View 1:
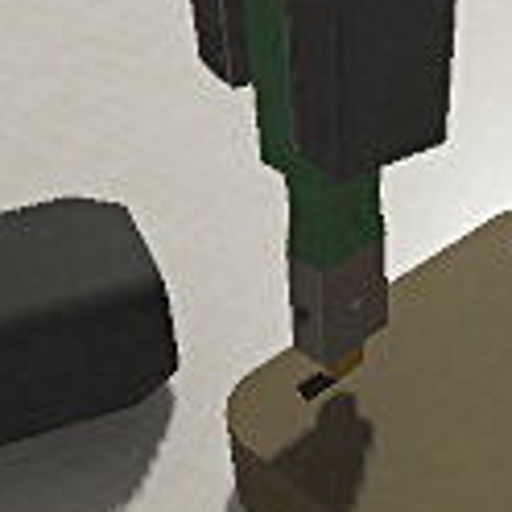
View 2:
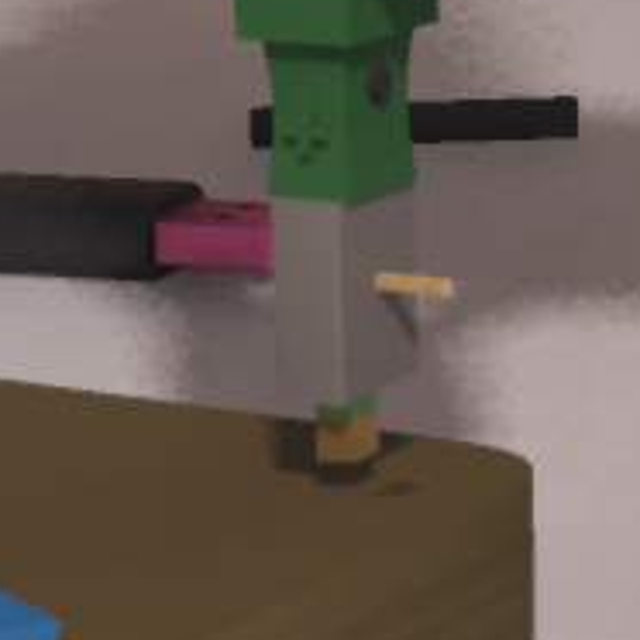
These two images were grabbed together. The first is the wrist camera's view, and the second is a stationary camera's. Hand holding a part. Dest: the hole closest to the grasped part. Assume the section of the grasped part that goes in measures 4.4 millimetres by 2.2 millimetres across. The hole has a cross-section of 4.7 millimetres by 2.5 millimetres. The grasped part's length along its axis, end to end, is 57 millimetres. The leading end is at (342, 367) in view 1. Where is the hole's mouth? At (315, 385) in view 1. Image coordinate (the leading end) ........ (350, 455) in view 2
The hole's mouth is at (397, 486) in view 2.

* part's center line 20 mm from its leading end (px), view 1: (335, 216)
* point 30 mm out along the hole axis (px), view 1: (299, 150)
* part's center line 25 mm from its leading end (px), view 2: (339, 63)
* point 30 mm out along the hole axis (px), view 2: (386, 17)
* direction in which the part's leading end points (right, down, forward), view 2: [0.03, 0.97, 0.23]
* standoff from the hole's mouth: 2.4 mm
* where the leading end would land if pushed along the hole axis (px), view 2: (351, 491)
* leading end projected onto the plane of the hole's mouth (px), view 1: (343, 383)

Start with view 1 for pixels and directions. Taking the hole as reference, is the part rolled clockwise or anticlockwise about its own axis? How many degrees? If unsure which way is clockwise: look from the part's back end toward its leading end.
Unclear from this view: somewhere between 11.0° clockwise and 19.0° anticlockwise. I'd look again from closer, or from another side.

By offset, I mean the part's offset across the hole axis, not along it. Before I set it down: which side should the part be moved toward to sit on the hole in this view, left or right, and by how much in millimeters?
Left, 3.1 millimeters

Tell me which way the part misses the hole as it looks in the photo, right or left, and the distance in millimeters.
Right, 3.1 millimeters
